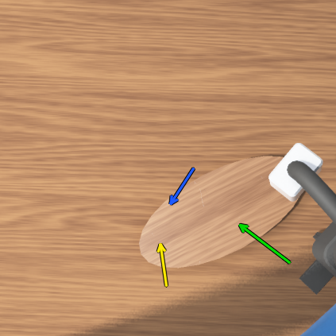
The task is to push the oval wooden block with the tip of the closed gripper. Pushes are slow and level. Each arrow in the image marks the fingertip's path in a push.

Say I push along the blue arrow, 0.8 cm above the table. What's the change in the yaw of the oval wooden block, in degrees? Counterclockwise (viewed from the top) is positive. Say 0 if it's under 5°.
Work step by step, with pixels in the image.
The push goes from [193, 168] to [170, 203].
In the image, it goes mostly down.
The center of mass is at [222, 211].
The push's line passes left of the center of mass.
Pushing down, left of the center of mass, turns it counterclockwise.
Answer: 9
